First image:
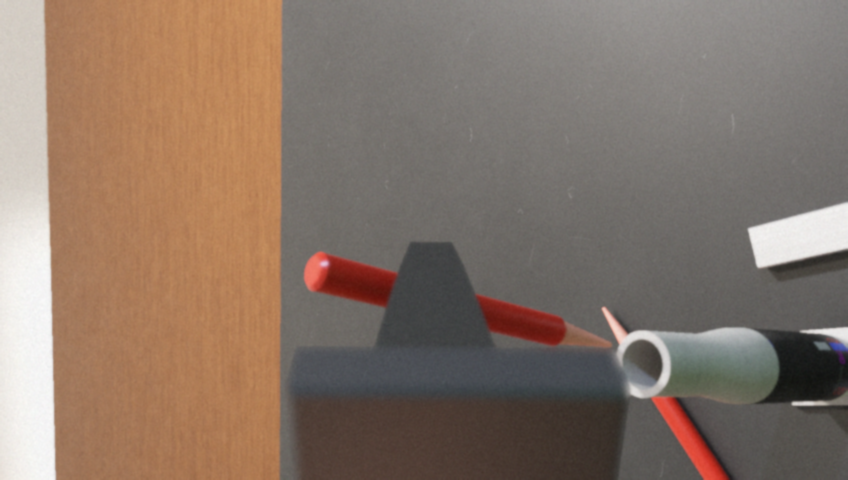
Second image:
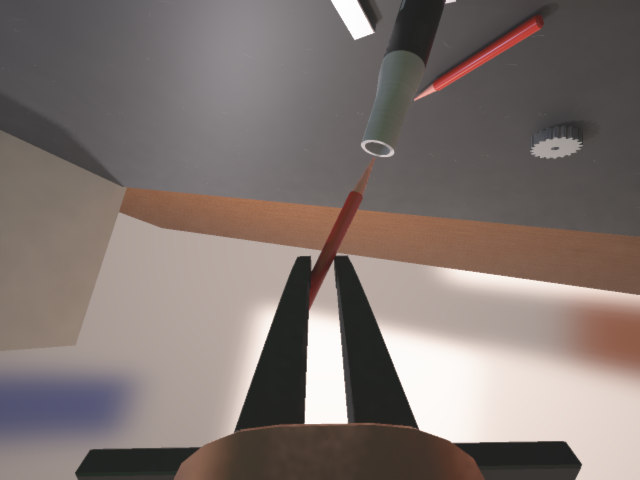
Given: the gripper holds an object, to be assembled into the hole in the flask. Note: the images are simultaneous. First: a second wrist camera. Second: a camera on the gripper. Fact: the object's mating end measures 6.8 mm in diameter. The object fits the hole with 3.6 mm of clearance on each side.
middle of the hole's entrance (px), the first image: x=641, y=364
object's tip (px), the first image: x=609, y=344
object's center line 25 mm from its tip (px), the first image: x=552, y=330
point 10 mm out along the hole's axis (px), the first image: x=618, y=363
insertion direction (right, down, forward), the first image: [0.81, 0.11, 0.58]
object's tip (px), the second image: x=374, y=158
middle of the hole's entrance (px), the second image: x=377, y=148
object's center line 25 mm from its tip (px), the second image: x=355, y=196
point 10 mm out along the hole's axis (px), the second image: x=372, y=165
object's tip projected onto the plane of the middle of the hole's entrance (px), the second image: x=374, y=157
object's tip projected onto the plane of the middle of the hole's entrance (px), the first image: x=610, y=344

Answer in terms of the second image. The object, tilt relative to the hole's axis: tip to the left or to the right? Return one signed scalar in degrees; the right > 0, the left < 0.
8

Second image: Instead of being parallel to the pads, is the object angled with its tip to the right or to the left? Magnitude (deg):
right, 27°

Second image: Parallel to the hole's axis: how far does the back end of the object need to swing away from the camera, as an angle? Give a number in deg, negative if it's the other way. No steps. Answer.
-1

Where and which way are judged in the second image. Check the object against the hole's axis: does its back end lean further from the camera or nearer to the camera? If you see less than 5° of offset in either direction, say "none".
none

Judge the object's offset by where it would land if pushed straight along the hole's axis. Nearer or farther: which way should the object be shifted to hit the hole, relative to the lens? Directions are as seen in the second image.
Nearer
